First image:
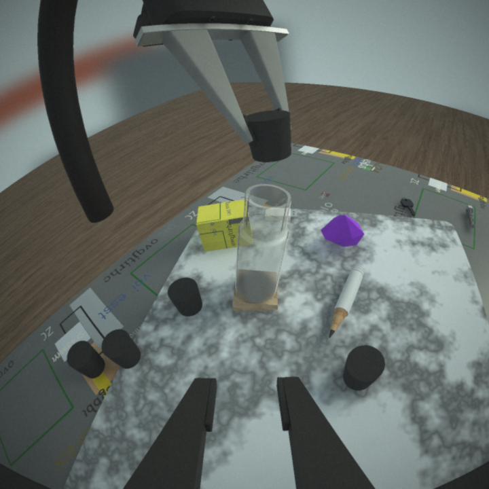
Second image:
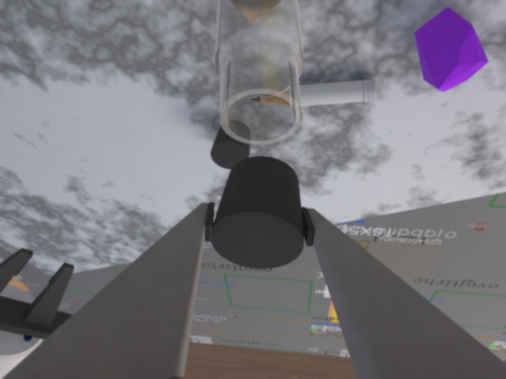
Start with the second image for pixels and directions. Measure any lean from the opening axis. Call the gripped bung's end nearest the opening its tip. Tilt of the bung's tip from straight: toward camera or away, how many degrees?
Away, 13°
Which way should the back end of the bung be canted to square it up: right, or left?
It should be canted right.
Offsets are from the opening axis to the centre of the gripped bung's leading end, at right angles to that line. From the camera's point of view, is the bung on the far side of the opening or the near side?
The near side
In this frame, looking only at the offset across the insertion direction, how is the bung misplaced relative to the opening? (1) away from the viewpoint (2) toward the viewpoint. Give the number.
2
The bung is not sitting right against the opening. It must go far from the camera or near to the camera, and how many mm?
Far from the camera, by 1 mm.
